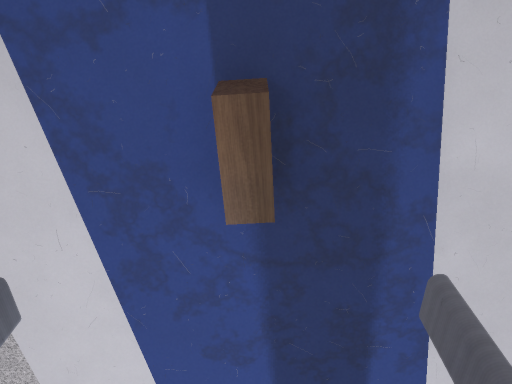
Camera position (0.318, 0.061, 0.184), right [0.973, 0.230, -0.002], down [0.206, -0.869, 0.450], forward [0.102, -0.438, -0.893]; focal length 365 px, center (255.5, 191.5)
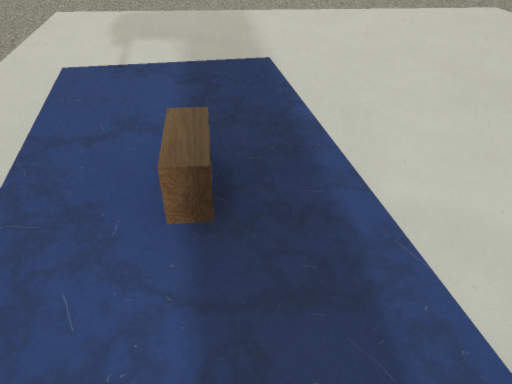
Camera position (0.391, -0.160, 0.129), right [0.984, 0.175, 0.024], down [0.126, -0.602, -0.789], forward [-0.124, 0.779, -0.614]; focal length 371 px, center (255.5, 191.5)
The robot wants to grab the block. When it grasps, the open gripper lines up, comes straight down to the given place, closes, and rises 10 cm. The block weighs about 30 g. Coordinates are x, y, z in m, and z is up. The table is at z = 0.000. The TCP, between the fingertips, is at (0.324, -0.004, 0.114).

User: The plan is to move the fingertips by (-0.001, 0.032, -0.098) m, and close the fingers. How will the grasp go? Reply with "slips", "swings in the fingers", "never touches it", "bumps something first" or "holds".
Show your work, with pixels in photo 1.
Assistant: Open fingertips: (137, 90) and (361, 88)
Their height above the table: 0.016 m
Way in: clear.
The fingers overlap it by 0.018 m from their tips.
Width at the pads: 0.023 m
Once gripped, the pads press on it head-on.
Weight: about 30 g
Center of mass: (246, 150), 0.028 m horizontally from the middle of where it's gripped
The pads can hold that.
Answer: holds
